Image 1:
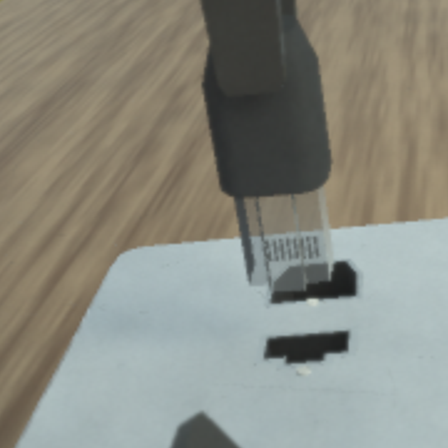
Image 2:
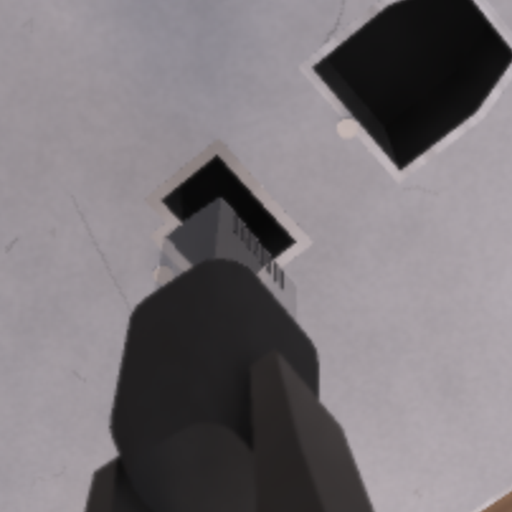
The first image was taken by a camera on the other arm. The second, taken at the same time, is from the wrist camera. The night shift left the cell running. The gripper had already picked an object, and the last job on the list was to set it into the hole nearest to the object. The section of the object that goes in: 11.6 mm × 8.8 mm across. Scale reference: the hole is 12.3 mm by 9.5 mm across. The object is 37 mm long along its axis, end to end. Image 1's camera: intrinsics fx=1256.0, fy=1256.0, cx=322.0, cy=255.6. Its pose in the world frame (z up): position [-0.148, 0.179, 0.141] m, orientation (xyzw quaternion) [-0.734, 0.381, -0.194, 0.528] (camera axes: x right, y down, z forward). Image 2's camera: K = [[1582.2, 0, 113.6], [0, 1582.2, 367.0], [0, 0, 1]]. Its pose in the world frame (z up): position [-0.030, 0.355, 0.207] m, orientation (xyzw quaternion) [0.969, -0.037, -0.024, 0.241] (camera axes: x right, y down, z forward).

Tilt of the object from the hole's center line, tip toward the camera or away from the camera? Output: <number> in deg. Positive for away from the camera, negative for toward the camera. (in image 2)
-3
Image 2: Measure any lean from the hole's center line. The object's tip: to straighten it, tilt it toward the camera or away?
Away, by 3°.
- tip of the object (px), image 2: (231, 259)
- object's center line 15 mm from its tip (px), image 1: (277, 178)
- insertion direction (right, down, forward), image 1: [0.12, 0.92, 0.37]
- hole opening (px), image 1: (307, 344)
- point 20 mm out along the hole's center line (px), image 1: (289, 217)
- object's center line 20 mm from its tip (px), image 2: (221, 373)
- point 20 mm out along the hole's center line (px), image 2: (236, 309)
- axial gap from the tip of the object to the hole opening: 11.3 mm
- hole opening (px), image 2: (229, 221)
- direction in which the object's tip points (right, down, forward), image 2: [0.10, -0.52, 0.85]
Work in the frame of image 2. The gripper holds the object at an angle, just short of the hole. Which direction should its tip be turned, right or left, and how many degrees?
Left, 5 degrees
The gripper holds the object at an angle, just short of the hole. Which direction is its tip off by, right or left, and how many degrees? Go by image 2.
Right, 5 degrees
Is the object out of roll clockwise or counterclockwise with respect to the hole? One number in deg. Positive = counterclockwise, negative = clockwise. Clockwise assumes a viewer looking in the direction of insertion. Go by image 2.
-3
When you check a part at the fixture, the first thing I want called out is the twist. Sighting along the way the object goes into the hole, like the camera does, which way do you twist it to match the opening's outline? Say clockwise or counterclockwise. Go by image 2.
counterclockwise
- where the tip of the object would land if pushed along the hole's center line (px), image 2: (227, 213)
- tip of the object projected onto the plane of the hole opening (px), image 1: (301, 344)
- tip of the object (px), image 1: (292, 273)
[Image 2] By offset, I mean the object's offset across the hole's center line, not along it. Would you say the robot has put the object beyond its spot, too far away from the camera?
No
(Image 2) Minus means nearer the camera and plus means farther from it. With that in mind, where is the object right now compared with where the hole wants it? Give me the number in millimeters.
-0.9 mm
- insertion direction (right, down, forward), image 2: [0.03, -0.47, 0.88]
